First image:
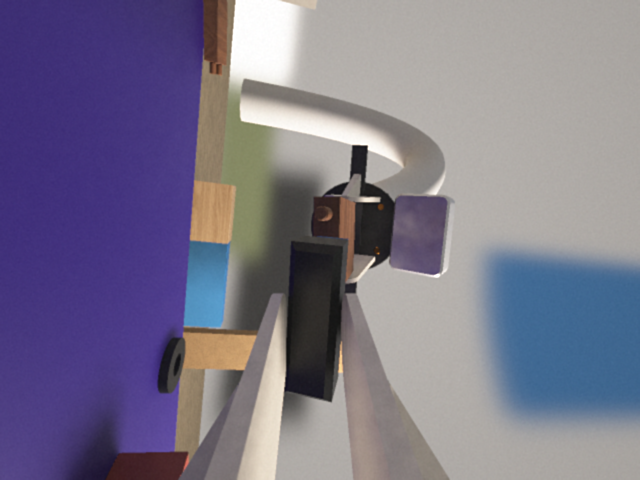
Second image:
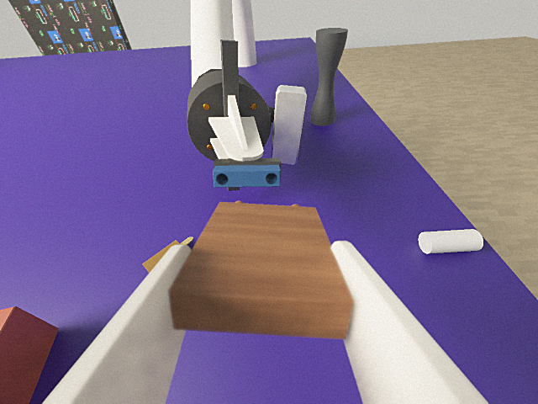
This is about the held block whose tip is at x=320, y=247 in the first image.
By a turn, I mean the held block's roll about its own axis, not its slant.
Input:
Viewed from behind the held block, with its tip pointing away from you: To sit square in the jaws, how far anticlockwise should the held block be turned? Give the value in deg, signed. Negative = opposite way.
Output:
3
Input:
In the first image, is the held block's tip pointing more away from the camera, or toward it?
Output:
Toward
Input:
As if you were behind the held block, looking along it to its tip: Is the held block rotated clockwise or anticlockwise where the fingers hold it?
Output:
Clockwise
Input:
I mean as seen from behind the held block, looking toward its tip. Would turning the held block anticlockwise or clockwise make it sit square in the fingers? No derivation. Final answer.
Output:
Anticlockwise
